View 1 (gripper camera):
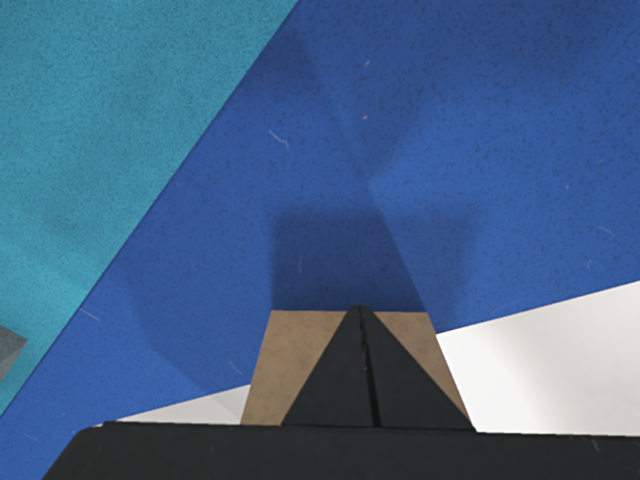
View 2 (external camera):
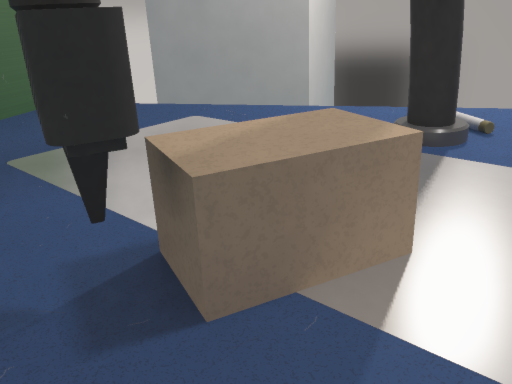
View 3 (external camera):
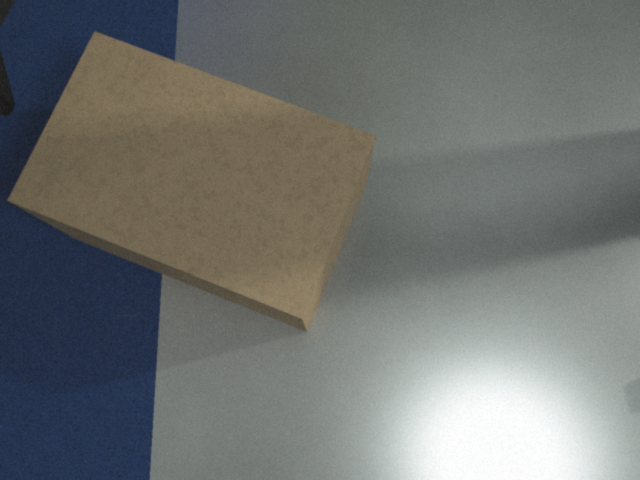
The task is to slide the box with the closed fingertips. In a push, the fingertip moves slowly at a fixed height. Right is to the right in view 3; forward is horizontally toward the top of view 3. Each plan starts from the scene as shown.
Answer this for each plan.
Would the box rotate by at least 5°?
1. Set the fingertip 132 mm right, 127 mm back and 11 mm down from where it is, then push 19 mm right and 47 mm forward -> Yes
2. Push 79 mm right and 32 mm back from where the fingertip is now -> No
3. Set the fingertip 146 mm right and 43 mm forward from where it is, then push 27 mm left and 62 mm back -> No
